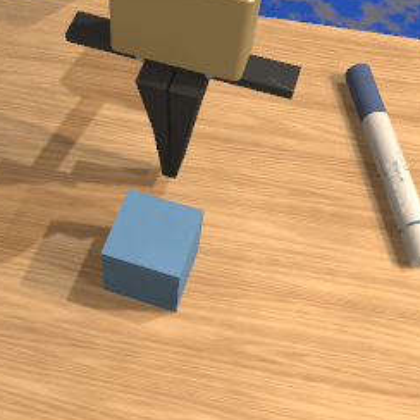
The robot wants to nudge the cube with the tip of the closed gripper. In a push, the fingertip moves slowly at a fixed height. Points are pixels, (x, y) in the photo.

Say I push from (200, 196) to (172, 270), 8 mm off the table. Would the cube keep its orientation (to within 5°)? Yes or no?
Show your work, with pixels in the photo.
In the photo, it goes mostly down.
The center of mass is at (152, 251). Projected to the push's height, it's at (152, 262).
The push's line passes right of the center of mass.
Pushing down, right of the center of mass, turns it clockwise.
Answer: No
